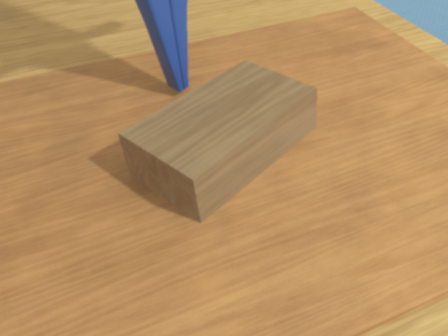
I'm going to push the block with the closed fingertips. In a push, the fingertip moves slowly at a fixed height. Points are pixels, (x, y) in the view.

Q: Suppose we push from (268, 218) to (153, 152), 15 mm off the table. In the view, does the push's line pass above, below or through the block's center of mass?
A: Below it

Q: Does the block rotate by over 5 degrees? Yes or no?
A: Yes
